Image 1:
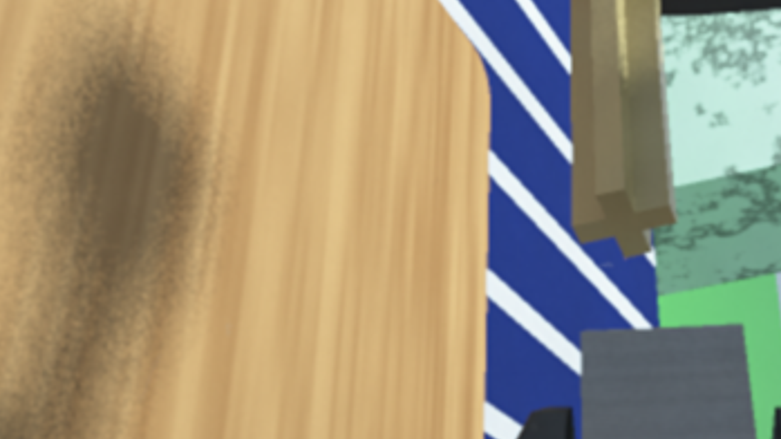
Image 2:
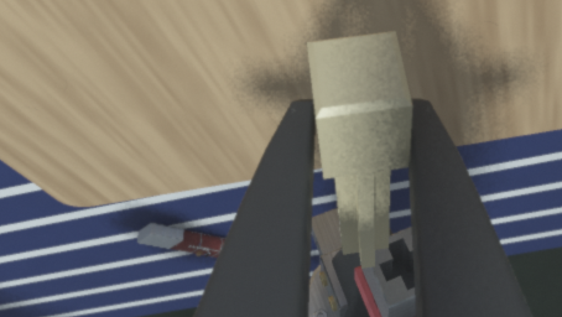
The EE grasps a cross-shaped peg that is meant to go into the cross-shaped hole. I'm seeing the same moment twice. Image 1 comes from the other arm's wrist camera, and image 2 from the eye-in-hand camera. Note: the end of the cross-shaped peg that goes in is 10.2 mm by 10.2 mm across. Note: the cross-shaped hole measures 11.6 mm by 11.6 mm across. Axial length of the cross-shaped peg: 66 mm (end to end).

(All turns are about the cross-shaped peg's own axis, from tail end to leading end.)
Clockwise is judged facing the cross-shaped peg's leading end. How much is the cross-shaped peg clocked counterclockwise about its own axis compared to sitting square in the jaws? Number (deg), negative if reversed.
-8
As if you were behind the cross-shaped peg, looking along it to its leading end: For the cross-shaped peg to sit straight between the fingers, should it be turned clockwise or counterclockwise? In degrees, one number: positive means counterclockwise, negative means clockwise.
-8
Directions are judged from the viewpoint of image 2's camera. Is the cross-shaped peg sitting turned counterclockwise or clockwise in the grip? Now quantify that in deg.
counterclockwise, 8°
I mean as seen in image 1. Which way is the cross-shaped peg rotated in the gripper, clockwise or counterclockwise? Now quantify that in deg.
clockwise, 8°
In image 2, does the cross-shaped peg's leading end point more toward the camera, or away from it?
away
